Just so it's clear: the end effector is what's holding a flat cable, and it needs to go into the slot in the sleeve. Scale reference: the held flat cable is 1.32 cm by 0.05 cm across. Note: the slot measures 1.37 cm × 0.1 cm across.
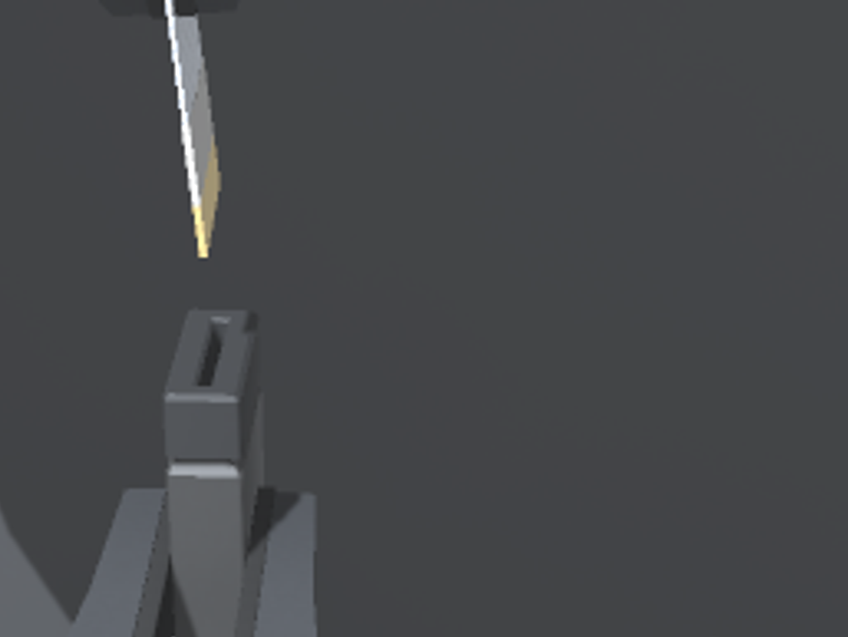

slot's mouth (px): (212, 350)
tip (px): (210, 218)
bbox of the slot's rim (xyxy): [196, 318, 227, 384]
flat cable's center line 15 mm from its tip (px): (184, 26)
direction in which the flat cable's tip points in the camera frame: [0.02, 0.77, 0.63]
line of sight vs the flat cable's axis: 66 deg
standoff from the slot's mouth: 8.9 mm
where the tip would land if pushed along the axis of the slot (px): (214, 329)
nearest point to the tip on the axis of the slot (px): (208, 238)
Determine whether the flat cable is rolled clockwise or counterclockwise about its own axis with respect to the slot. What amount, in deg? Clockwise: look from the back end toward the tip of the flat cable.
counterclockwise, 1 deg
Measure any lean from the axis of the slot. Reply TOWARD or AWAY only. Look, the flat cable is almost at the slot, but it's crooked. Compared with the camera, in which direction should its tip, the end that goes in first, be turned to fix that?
TOWARD
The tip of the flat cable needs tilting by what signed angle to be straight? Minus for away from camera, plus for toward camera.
+6°
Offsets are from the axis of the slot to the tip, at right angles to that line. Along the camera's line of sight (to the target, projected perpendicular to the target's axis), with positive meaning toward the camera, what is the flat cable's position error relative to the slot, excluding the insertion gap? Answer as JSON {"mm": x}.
{"mm": -4.5}
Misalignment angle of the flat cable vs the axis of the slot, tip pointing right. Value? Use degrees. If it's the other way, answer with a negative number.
5
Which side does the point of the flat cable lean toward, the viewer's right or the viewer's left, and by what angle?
The viewer's right, 5°
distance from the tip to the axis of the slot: 4.5 mm
